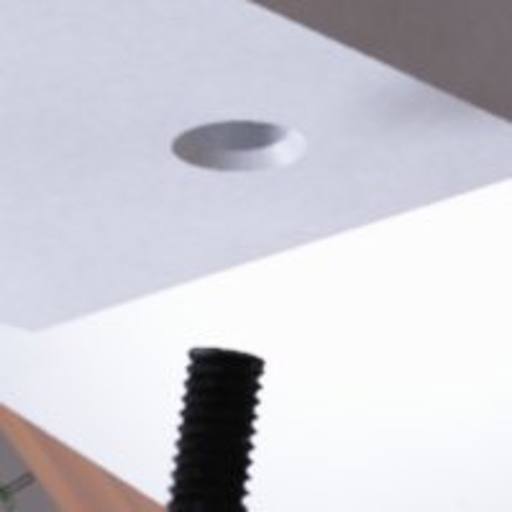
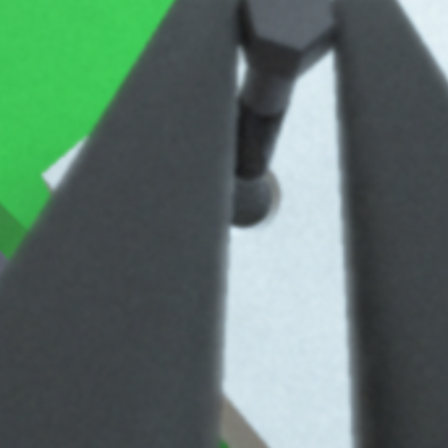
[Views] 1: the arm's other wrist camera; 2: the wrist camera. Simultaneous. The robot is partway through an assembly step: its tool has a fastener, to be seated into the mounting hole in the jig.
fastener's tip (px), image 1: (227,354)
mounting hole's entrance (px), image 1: (238,146)
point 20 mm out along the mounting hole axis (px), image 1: (240,495)
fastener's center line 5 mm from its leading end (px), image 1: (214,447)
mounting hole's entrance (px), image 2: (242,196)
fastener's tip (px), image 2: (246,159)
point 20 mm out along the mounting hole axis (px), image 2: (237,131)
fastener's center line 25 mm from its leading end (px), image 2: (281,37)
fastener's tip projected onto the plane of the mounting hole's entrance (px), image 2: (249,197)
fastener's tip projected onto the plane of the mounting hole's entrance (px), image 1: (227,145)

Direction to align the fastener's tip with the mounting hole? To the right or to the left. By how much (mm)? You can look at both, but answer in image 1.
right, 1 mm

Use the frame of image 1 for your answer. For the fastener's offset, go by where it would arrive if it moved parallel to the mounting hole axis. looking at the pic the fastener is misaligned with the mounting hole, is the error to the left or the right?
to the left

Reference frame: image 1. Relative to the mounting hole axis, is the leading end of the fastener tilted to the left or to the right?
right

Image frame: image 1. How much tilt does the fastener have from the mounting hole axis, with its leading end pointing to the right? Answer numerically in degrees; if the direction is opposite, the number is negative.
8
